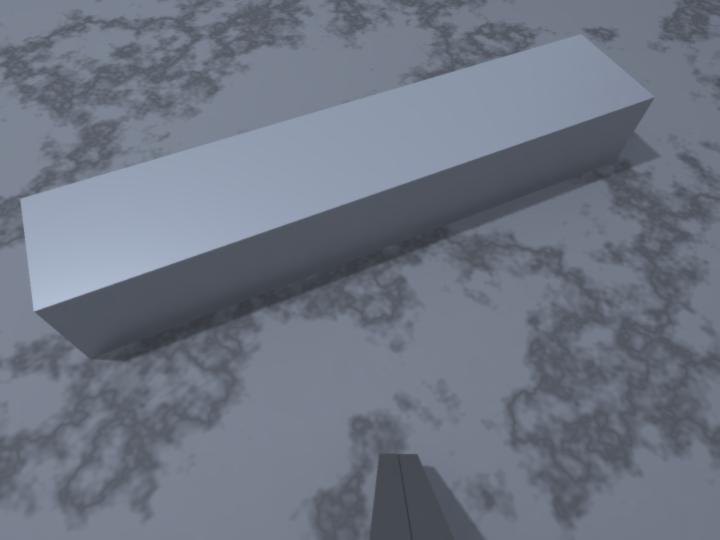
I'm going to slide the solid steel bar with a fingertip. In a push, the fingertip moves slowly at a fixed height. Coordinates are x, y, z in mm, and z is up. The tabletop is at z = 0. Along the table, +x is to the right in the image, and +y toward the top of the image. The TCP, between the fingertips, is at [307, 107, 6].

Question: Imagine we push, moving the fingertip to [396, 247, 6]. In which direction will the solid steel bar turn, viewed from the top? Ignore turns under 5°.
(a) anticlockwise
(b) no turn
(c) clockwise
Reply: a

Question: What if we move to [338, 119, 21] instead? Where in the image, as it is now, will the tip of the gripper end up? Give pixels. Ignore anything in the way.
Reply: [532, 404]

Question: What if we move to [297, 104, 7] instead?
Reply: [355, 485]
